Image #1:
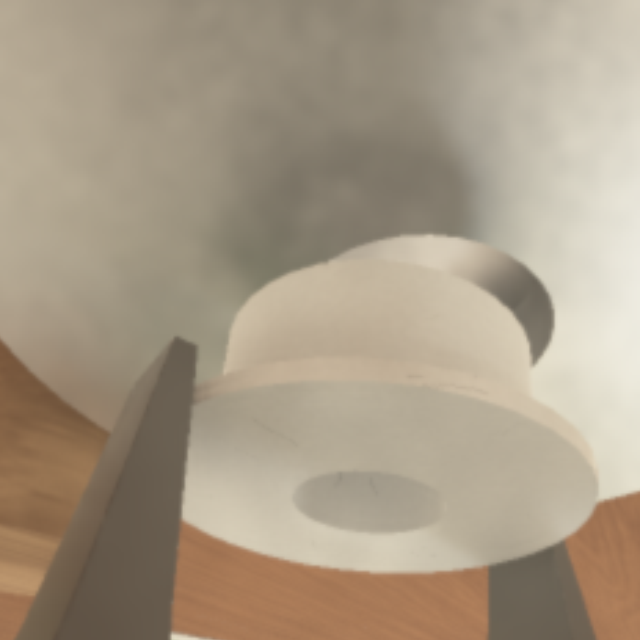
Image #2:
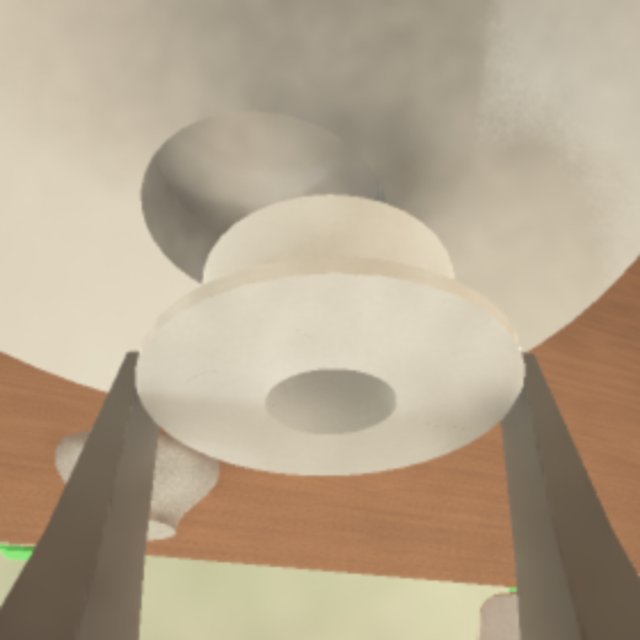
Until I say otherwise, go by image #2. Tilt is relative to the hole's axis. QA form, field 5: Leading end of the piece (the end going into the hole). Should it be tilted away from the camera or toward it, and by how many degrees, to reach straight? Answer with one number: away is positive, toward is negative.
-2°
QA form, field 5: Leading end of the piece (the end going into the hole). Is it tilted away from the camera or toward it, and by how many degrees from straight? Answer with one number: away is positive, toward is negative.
2°
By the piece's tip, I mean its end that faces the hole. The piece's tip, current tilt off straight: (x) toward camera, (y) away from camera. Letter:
y
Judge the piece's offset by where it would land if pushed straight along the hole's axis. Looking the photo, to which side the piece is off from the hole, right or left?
Right
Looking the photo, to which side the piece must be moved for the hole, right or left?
Left
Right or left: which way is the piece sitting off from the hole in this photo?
right
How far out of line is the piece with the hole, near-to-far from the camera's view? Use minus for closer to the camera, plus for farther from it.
+1.9 mm
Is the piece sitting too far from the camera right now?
Yes
